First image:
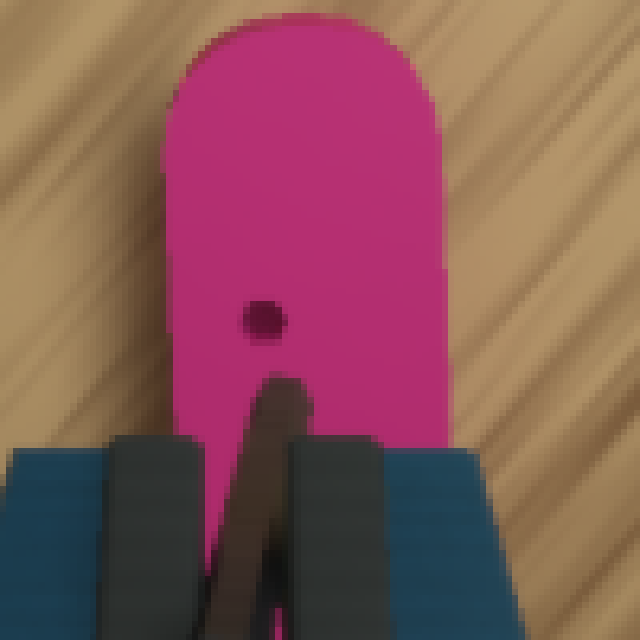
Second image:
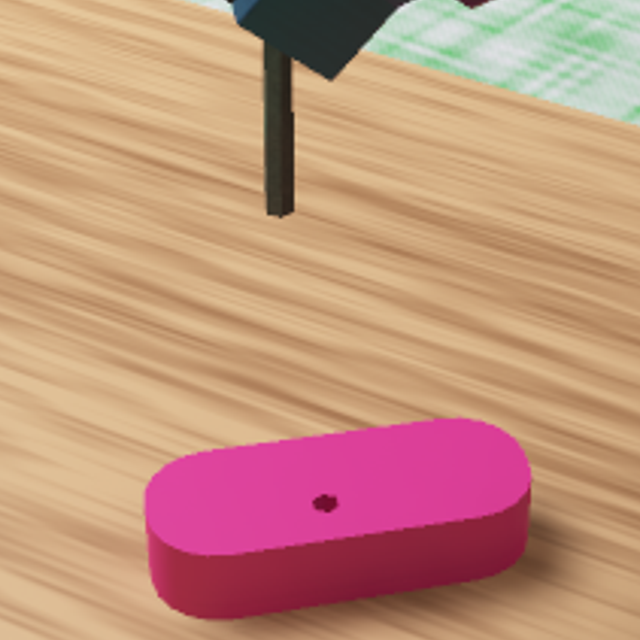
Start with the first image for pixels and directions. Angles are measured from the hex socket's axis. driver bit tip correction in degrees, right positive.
-4

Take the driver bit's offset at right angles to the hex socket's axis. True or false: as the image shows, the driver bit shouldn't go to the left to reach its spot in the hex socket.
False

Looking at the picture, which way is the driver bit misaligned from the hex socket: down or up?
Up
